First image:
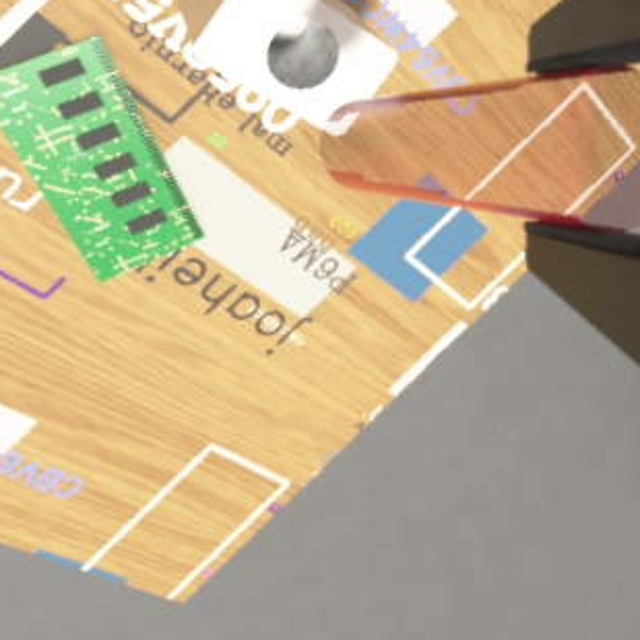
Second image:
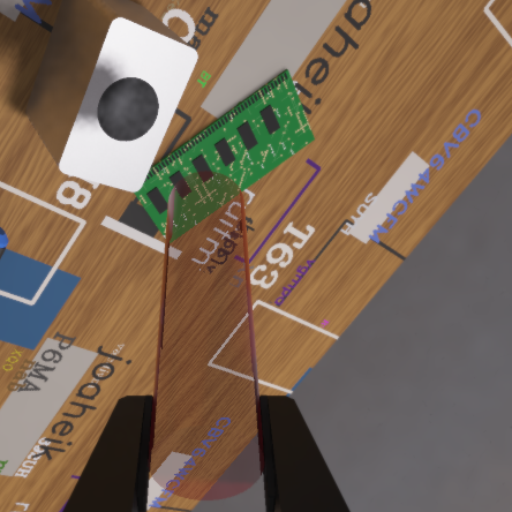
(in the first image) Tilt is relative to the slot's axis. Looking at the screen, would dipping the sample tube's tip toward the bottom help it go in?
No

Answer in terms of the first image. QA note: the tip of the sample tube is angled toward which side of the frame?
Left

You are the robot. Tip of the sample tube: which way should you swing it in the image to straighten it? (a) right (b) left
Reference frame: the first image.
a

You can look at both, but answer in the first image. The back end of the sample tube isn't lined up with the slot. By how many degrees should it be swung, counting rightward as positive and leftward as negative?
-6°

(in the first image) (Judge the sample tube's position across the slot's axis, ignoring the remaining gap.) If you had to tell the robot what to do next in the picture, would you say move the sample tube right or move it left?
I'd say move it right.
